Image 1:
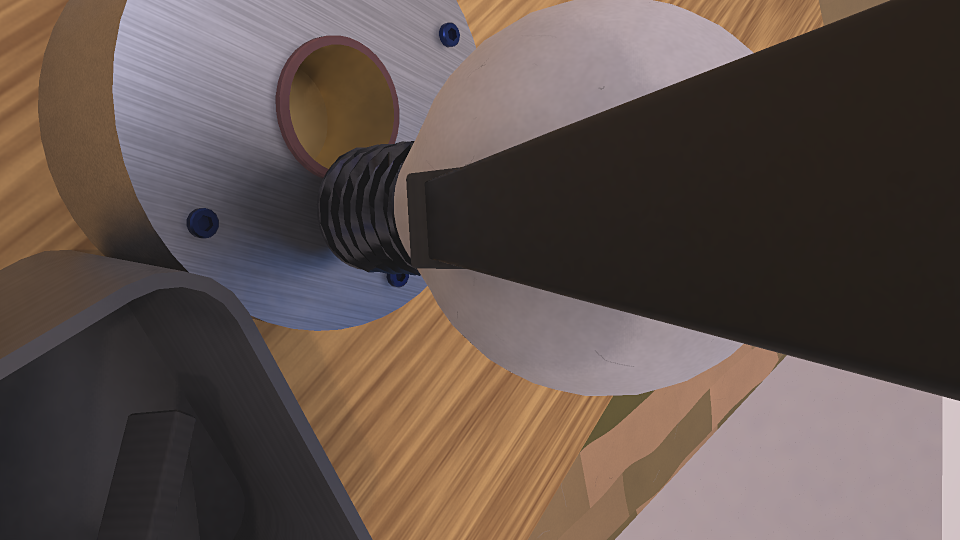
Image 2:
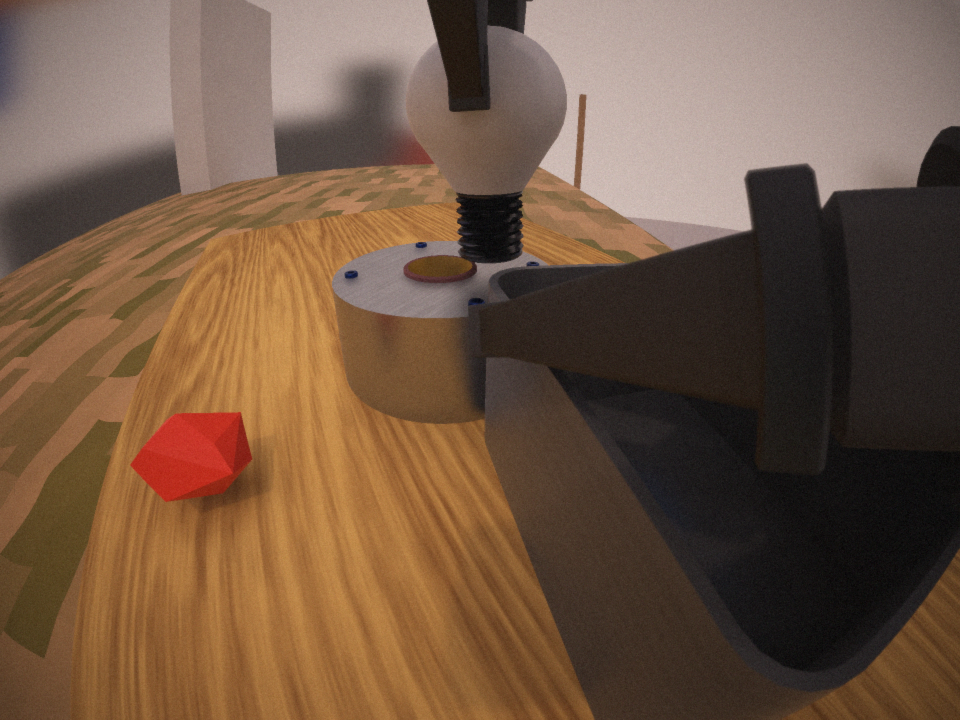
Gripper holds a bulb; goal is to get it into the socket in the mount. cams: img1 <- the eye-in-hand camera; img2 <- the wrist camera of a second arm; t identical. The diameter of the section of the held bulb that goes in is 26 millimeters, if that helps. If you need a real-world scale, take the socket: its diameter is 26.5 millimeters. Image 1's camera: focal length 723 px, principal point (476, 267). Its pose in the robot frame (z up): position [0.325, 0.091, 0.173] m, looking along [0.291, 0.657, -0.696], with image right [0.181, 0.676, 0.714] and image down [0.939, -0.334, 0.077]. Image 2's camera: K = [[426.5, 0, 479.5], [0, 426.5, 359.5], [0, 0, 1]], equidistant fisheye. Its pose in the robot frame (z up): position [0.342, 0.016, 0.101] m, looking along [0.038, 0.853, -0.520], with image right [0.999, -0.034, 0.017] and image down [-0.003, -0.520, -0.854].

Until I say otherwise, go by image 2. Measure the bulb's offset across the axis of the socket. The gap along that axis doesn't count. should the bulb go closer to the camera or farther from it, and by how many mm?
farther from the camera, 5.0 mm
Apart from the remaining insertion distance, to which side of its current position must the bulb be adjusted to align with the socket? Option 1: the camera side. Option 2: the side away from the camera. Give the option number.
2
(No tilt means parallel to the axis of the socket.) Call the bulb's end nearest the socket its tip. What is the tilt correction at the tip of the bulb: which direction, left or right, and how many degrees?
Left, 3°
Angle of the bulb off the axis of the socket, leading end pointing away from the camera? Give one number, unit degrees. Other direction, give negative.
+1
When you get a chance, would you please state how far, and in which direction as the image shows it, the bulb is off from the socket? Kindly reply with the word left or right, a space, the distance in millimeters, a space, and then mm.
right 20.3 mm
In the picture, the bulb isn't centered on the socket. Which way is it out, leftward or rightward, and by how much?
Rightward, 20.3 mm
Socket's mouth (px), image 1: (344, 109)
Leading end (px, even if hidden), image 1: (367, 210)
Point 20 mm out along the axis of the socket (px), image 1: (406, 101)
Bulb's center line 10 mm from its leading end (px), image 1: (397, 208)
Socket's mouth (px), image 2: (440, 265)
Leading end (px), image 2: (490, 253)
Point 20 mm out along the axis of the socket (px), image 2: (439, 218)
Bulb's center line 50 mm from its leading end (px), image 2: (487, 125)
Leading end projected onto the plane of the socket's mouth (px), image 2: (490, 269)
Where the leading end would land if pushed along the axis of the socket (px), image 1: (348, 209)
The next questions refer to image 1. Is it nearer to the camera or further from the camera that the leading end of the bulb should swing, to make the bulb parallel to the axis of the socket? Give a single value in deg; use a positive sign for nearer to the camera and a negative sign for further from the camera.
+2
